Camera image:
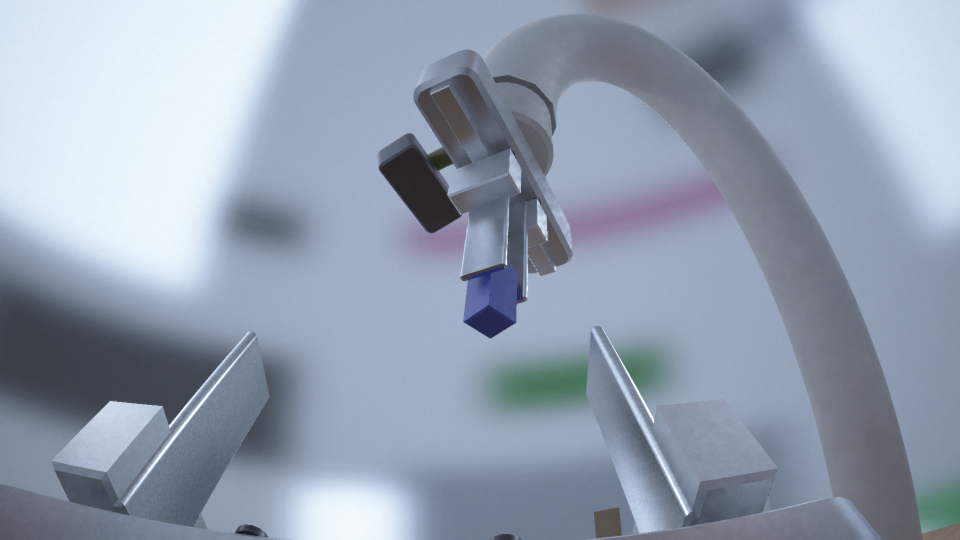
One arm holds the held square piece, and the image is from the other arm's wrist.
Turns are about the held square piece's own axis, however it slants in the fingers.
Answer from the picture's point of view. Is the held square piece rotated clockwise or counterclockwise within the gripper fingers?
counterclockwise
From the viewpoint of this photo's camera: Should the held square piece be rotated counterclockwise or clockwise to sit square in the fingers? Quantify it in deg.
clockwise, 21°
